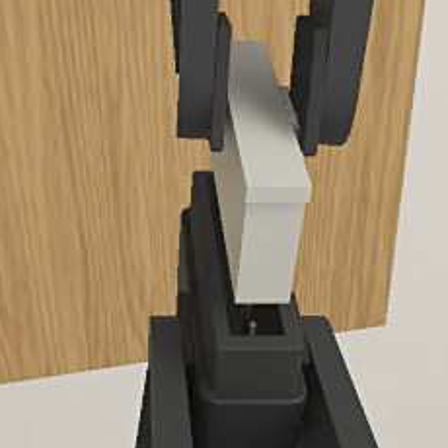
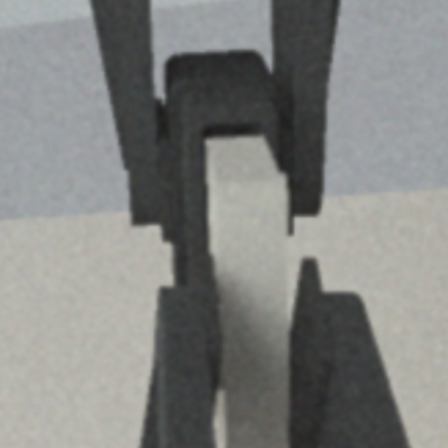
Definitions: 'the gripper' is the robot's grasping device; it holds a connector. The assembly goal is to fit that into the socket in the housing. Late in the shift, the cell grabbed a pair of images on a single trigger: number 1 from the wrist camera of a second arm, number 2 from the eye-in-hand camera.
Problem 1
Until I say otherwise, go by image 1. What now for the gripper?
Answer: It's lined up and straight, so push it straight in.

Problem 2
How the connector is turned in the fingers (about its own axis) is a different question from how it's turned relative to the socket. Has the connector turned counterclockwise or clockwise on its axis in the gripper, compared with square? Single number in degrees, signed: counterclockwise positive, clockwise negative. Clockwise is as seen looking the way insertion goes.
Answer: 5
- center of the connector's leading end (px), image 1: [244, 217]
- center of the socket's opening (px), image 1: [241, 246]
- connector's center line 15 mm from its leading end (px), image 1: [254, 125]
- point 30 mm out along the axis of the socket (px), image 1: [262, 56]
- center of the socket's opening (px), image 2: [234, 262]
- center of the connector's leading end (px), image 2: [238, 278]
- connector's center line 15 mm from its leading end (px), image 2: [252, 333]
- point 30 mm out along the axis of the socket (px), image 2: [263, 374]
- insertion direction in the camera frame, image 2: [0.00, -0.33, 0.94]
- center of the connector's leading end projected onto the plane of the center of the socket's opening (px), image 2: [234, 262]
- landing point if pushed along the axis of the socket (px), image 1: [241, 246]
